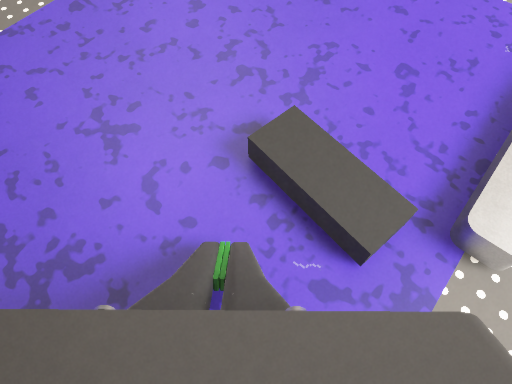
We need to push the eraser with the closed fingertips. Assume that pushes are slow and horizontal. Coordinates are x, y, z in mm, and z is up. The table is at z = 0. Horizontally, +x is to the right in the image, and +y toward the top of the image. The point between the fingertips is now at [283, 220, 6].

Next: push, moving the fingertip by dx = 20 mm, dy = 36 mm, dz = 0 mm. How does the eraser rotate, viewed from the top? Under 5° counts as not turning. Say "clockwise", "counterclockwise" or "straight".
clockwise

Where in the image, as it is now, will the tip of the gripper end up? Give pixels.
[285, 154]

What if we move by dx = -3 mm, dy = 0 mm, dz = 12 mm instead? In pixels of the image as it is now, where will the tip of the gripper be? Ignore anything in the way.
[212, 232]
